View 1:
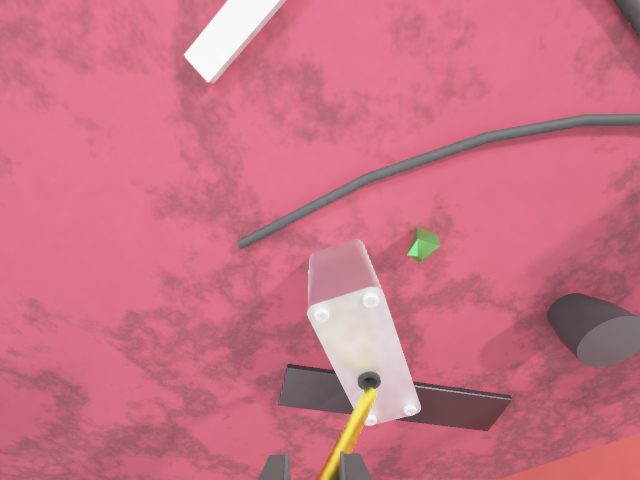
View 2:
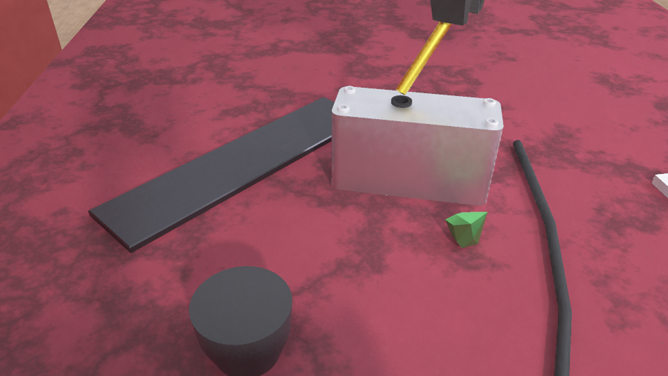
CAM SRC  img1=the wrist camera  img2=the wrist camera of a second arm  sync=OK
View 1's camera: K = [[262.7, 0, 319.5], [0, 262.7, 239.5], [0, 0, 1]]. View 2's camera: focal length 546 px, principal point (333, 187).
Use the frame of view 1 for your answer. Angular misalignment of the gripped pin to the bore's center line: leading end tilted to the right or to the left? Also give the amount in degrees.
23° right

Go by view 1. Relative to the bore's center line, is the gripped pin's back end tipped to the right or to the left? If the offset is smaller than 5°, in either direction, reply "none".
Left

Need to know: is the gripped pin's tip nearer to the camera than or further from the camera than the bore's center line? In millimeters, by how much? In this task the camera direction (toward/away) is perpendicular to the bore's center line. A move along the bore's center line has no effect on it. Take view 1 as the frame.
1.2 mm further

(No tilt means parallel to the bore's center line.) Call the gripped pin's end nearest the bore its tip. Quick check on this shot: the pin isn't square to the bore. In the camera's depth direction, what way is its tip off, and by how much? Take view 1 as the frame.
Away from the camera, 27°

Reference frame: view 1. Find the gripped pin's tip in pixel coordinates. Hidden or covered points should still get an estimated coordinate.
(370, 392)

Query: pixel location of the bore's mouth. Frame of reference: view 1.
(369, 382)

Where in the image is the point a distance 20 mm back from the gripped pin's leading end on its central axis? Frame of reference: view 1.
(355, 422)

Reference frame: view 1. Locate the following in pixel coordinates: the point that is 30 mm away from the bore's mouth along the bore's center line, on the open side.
(386, 460)

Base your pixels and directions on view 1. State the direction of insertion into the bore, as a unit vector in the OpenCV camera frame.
[-0.02, -0.41, 0.91]

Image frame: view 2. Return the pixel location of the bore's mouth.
(401, 100)

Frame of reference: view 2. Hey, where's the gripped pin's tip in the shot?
(400, 92)

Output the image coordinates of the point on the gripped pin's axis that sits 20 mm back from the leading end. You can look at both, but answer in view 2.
(423, 57)

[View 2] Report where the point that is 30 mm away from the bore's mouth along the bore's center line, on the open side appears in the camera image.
(407, 42)

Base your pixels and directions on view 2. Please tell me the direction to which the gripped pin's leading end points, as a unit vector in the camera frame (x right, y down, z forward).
[-0.52, 0.80, 0.30]

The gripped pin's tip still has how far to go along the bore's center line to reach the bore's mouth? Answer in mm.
3.9 mm

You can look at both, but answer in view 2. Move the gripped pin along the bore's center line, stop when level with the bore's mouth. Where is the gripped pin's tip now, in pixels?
(399, 99)

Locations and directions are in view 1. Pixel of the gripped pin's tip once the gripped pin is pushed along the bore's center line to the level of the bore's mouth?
(369, 384)

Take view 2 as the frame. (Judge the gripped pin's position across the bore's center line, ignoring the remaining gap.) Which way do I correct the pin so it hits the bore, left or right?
right

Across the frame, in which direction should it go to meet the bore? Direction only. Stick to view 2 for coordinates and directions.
right
